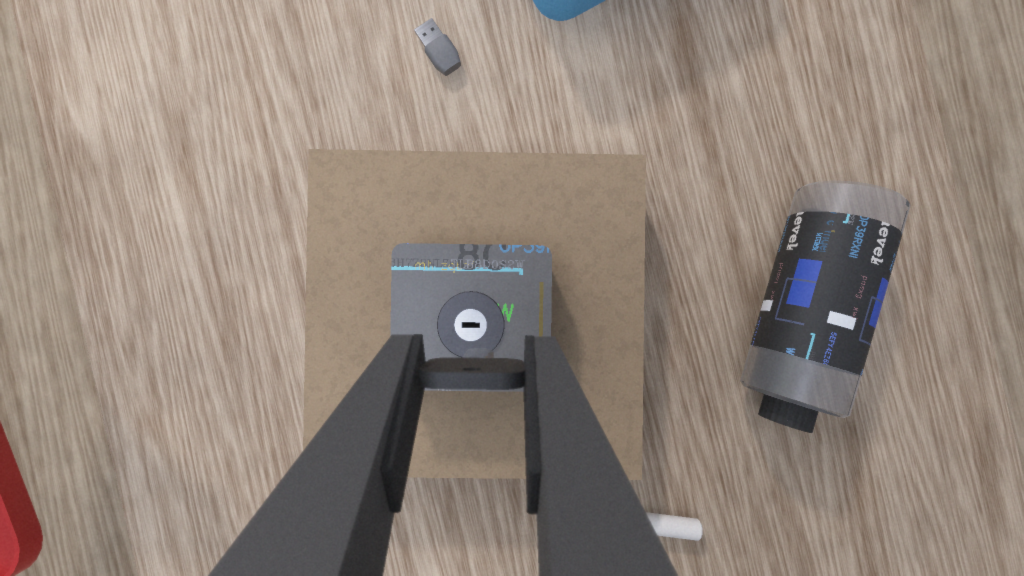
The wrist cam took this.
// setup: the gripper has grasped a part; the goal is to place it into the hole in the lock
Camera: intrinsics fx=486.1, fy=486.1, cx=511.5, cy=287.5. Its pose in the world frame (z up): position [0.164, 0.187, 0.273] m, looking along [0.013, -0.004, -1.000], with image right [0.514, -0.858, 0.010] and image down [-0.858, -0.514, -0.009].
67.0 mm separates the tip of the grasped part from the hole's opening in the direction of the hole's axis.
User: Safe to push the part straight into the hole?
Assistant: Not yet. Shift the part 8.3 mm left and 3.2 mm up in the image. Then push it straight in.
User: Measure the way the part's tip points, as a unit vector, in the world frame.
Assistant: [0.00, 0.00, -1.00]
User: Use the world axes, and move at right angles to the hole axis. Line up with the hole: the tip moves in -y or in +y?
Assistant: +y
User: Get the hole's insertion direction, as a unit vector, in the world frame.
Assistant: [0.00, 0.00, -1.00]
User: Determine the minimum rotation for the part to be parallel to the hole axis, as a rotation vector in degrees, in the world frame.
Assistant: [0, 0, 0]
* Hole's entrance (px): [470, 325]
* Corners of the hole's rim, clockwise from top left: [461, 322], [479, 322], [479, 328], [461, 327]
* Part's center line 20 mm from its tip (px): [478, 361]
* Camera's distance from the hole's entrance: 20.9 cm
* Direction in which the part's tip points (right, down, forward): [-0.01, 0.01, 1.00]
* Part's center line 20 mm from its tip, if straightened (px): [477, 361]
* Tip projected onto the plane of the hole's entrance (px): [490, 332]
